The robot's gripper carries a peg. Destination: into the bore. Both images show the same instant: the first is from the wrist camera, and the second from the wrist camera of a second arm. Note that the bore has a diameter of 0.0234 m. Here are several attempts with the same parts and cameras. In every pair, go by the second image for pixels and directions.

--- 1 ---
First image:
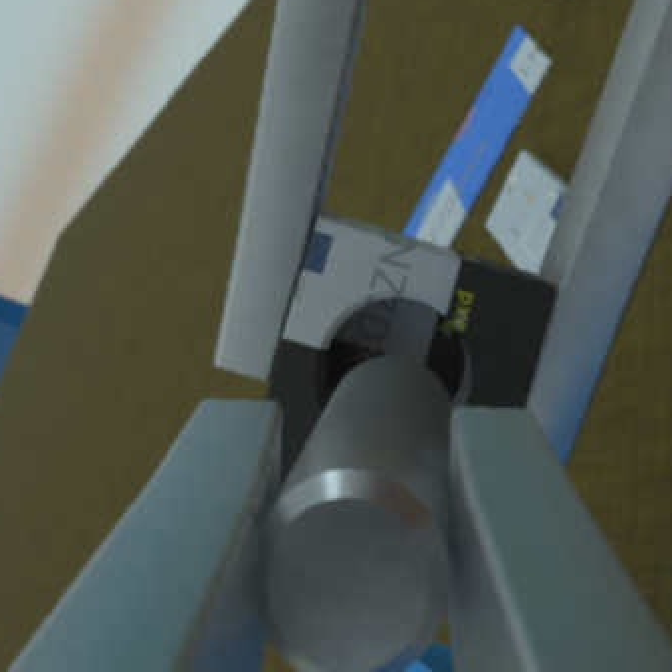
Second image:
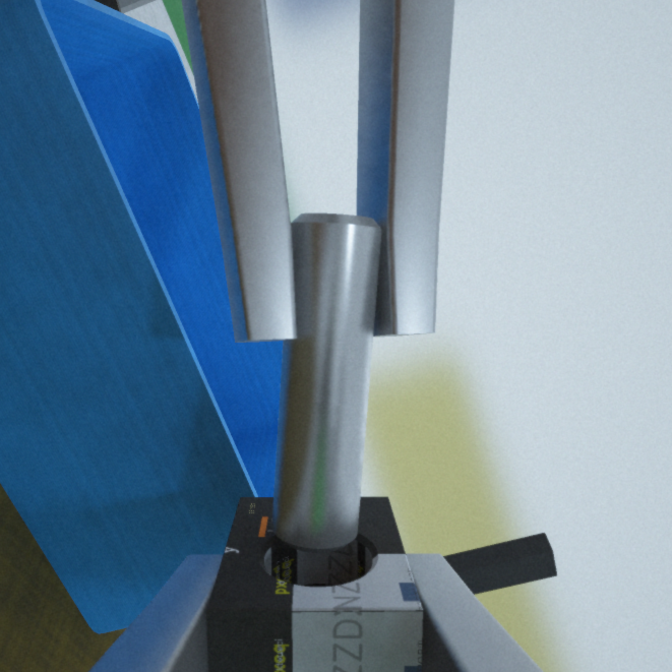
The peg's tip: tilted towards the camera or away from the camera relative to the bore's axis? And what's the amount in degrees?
towards, 1°

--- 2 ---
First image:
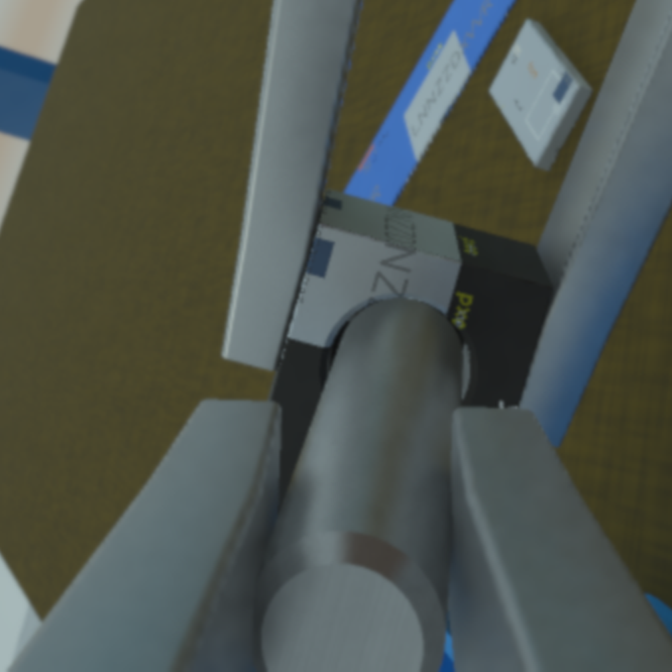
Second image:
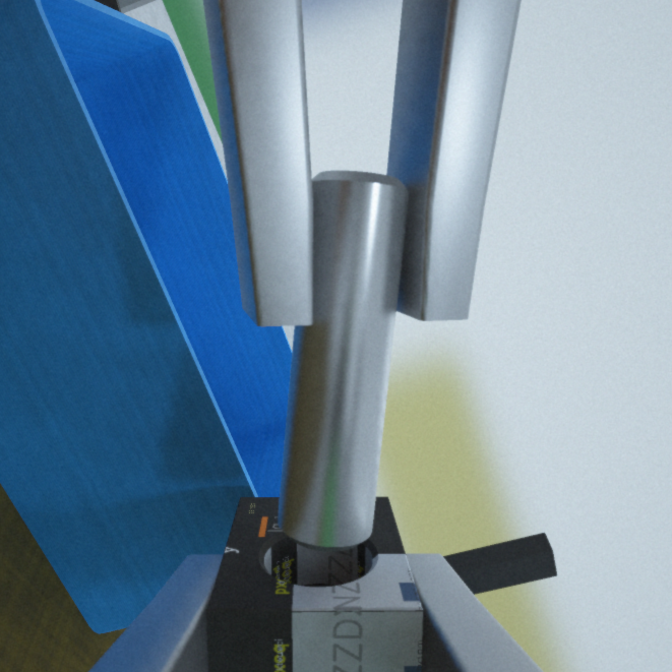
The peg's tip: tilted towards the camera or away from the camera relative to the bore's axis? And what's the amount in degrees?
towards, 1°
